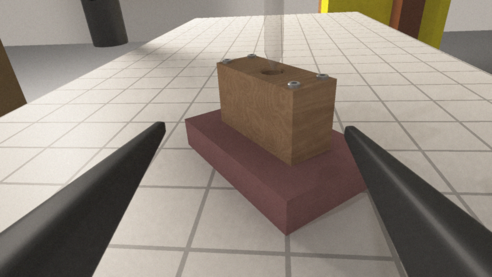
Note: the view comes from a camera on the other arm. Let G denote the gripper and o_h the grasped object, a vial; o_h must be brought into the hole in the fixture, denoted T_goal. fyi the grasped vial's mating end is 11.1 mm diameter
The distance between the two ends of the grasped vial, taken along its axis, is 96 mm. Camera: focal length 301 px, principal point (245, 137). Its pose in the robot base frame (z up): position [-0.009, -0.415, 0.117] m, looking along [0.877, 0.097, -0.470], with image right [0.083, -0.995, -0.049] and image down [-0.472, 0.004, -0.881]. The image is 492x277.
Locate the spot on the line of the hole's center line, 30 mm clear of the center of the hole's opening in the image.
(272, 18)

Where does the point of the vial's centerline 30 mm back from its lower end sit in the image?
(273, 14)

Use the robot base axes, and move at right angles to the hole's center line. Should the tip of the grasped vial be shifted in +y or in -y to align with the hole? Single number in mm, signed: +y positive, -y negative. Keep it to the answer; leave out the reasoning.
1

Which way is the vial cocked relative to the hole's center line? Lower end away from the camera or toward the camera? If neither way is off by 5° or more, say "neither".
neither

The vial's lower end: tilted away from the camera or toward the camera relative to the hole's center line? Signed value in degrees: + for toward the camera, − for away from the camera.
0.0

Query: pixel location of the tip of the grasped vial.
(274, 68)

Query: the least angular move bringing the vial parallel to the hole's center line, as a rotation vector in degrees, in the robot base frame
[0, 0, 0]

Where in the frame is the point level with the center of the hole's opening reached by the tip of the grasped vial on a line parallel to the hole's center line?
(274, 71)

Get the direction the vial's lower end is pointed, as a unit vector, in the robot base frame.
[0.00, 0.00, -1.00]

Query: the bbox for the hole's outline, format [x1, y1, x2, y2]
[261, 68, 283, 74]

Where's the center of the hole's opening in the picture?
(272, 71)

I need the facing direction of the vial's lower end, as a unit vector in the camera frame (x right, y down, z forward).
[0.05, 0.88, 0.47]

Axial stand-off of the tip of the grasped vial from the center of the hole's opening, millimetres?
2 mm
